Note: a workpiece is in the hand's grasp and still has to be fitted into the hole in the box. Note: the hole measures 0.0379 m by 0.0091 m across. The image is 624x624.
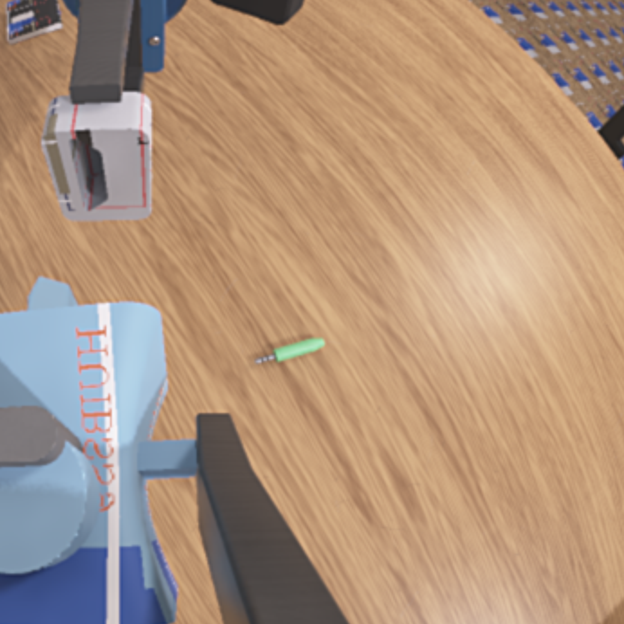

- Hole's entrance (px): (91, 177)
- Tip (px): (65, 304)
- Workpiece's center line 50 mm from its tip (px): (64, 519)
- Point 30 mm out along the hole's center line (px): (84, 255)
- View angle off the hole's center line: 51 degrees
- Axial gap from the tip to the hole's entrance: 54 mm
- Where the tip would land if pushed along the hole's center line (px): (83, 139)
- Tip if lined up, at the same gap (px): (78, 332)
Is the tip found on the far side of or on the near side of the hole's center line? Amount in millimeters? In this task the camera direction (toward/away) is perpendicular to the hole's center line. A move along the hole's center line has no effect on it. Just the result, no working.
Near side, 18 mm
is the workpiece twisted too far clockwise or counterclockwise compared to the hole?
counterclockwise
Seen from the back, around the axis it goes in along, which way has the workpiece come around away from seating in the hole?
Counterclockwise
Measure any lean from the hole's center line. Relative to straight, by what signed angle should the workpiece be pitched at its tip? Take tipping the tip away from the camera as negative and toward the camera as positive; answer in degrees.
+3°
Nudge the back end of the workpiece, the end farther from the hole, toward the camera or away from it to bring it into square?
Away from it
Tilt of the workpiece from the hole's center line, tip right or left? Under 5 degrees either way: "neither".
neither
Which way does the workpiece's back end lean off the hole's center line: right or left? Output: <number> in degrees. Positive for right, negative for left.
+2
